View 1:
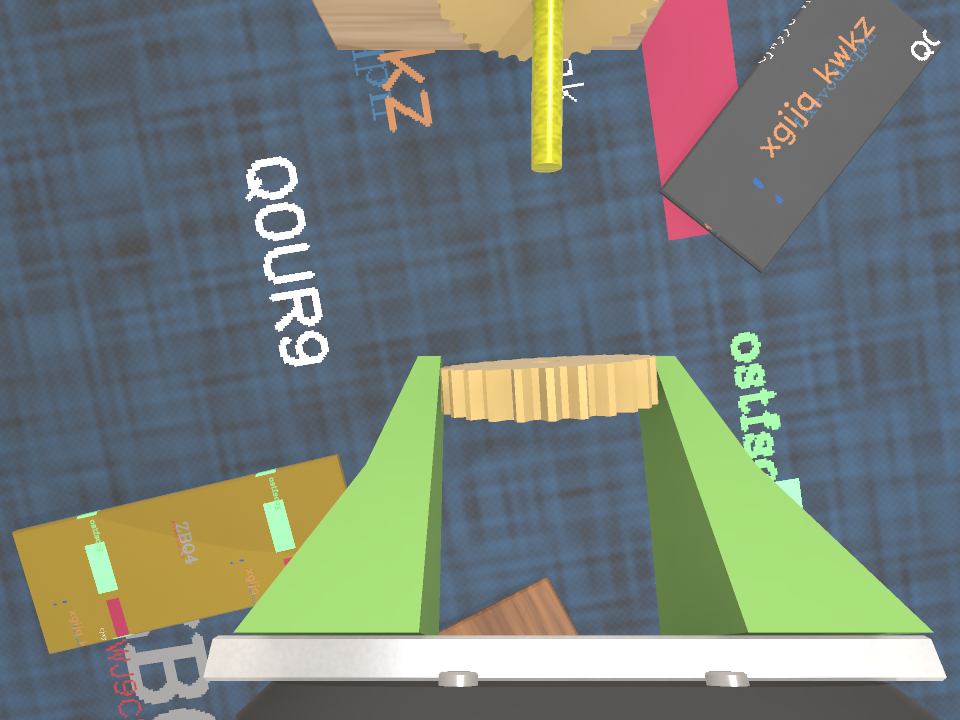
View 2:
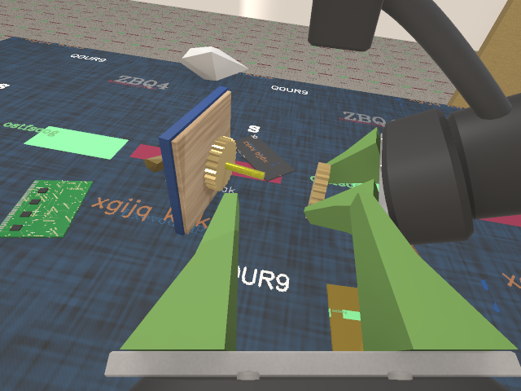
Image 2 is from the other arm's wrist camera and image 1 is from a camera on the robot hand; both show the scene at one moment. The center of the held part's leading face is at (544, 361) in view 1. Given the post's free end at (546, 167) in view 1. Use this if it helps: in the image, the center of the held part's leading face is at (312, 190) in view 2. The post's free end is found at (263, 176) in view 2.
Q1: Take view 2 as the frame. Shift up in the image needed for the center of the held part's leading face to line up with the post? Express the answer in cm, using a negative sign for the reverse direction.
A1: 0.01
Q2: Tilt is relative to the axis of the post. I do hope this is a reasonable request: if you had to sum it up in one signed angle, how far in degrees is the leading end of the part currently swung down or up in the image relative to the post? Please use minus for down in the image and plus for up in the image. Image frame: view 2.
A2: -3°
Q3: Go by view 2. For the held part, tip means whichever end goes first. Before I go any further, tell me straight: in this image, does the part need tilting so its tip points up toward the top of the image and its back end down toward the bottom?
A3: Yes
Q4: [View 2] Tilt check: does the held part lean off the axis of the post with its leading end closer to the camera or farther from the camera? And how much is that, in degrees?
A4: 2° closer
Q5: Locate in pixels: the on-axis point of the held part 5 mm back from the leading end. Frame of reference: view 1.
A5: (545, 384)
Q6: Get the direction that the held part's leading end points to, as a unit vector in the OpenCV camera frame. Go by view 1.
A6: [-0.06, -1.00, -0.04]
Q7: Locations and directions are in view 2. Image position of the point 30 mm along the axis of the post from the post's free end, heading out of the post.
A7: (298, 186)
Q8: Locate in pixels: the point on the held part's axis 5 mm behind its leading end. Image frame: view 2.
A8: (318, 191)
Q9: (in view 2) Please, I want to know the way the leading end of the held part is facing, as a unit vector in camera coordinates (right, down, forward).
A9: [-0.96, -0.23, 0.14]
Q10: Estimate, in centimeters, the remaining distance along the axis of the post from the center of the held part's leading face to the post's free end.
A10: 4.10 cm
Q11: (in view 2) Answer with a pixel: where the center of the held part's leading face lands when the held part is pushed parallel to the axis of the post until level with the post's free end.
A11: (263, 176)
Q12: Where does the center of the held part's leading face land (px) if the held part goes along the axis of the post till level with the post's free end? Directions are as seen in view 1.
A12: (546, 168)
